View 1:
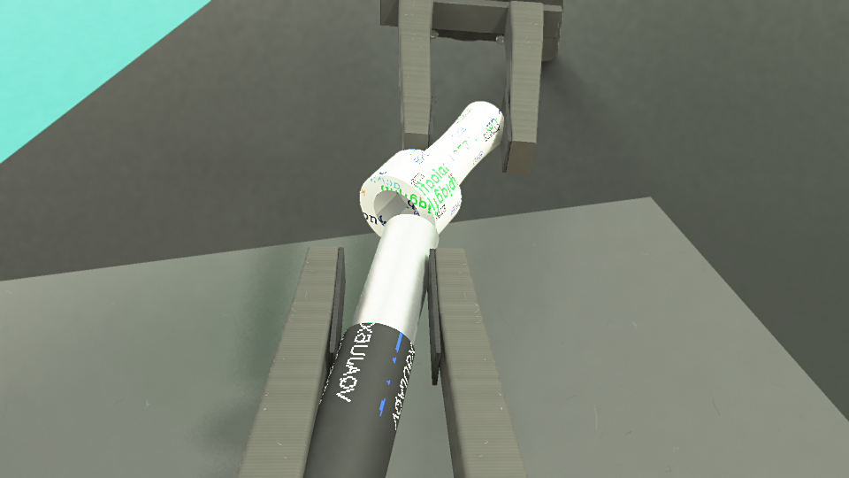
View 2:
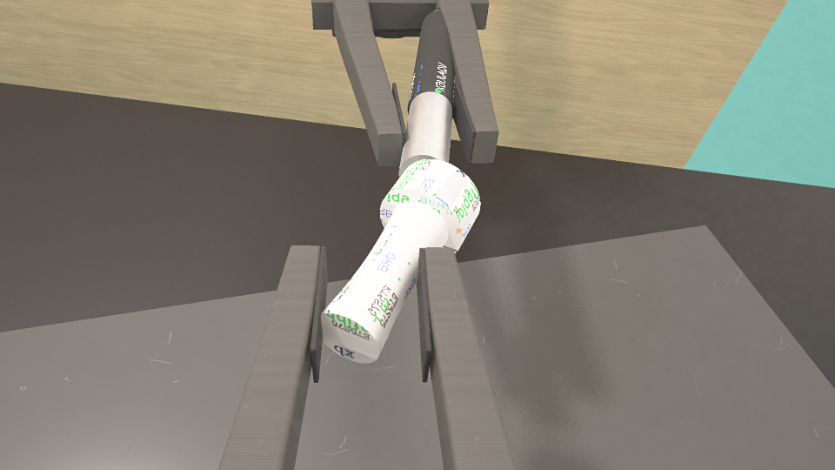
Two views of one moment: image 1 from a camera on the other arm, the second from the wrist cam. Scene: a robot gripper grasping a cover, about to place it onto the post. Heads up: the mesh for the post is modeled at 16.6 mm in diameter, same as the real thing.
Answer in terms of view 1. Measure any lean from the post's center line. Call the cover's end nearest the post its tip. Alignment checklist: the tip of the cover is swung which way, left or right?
left
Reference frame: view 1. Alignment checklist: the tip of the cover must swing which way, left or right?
right
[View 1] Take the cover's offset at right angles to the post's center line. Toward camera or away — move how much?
1.7 mm toward the camera.
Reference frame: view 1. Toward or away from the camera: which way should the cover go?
Toward the camera
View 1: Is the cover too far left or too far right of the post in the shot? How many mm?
Left, 6.1 mm
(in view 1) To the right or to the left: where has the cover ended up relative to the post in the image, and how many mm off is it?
To the left, 6.1 mm
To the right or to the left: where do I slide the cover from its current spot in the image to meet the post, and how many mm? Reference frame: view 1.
To the right, 6.1 mm
